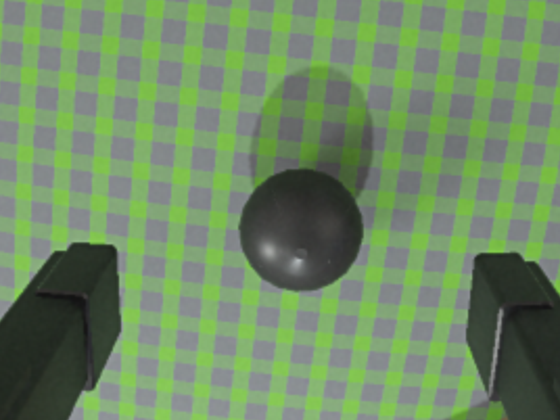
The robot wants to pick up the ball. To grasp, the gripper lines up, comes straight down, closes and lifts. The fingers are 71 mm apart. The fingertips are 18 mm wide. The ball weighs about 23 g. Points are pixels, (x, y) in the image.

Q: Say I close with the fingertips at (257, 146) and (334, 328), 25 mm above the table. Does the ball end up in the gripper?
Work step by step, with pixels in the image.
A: Way in: clear.
The fingers overlap it by 17 mm from their tips.
Width at the pads: 39 mm
Once gripped, the pads press on it about 10° from head-on.
Weight: about 23 g
Center of mass: (301, 230), 2 mm horizontally from the middle of where it's gripped
The pads can hold that.
Answer: Yes.
